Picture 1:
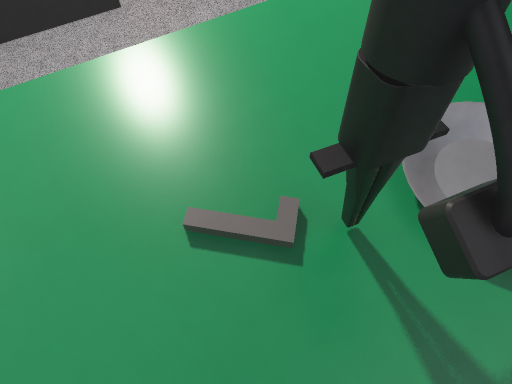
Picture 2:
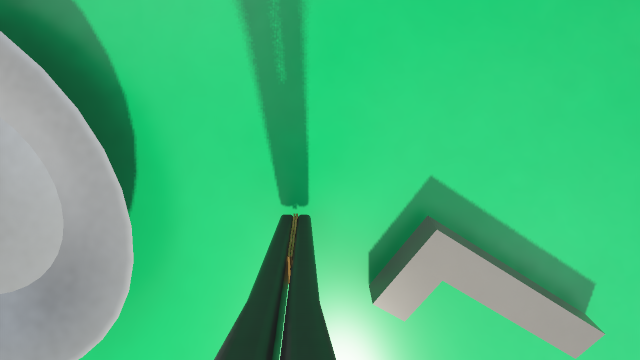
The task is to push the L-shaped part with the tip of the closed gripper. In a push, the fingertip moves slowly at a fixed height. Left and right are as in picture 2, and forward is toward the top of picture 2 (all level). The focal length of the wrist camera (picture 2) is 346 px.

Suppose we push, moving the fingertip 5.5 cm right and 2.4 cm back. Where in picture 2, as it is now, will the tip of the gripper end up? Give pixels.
[419, 272]

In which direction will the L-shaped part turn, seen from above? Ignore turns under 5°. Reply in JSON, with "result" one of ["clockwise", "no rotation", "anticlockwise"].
{"result": "no rotation"}

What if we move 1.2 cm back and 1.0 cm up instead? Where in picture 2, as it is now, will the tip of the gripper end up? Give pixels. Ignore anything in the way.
[295, 262]

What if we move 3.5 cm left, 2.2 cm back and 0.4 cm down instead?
[223, 264]

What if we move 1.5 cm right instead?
[330, 225]
